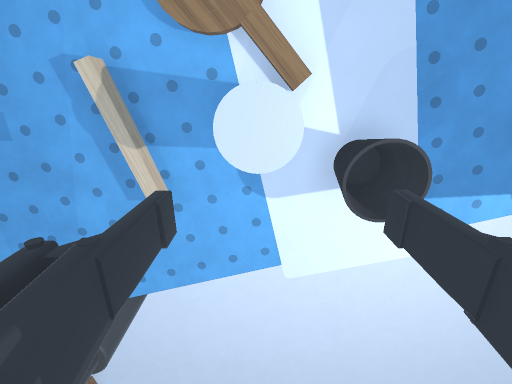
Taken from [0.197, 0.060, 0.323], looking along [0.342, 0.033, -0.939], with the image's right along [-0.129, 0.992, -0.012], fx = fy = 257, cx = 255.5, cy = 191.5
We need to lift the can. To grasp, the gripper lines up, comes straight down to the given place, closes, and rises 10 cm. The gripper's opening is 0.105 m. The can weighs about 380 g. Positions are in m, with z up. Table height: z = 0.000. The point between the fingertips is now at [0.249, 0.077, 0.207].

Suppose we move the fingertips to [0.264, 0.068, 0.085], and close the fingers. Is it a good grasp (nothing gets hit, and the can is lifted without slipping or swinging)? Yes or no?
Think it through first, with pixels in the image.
Open fingertips: [203, 172] and [313, 171]
Their height above the table: 0.085 m
Way in: clear.
The fingers overlap it by 0.025 m from their tips.
They meet a corner or a slope.
That's too steep for friction to hold.
Answer: No

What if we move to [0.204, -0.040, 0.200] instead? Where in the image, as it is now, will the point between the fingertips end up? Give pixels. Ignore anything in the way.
[35, 82]

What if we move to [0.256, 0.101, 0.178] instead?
[313, 207]

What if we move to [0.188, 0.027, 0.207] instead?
[181, 61]

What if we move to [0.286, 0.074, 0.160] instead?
[262, 231]
